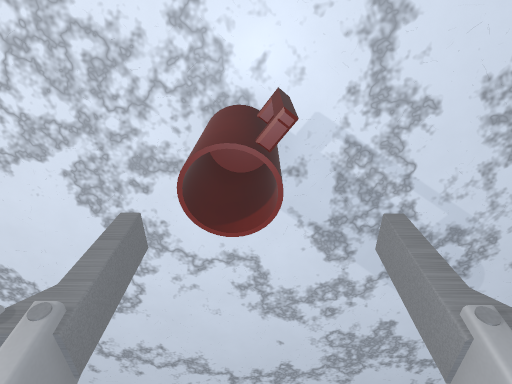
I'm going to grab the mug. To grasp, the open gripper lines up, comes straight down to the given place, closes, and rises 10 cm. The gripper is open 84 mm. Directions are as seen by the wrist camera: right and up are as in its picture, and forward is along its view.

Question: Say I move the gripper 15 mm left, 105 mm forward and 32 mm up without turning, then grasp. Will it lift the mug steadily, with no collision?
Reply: Yes
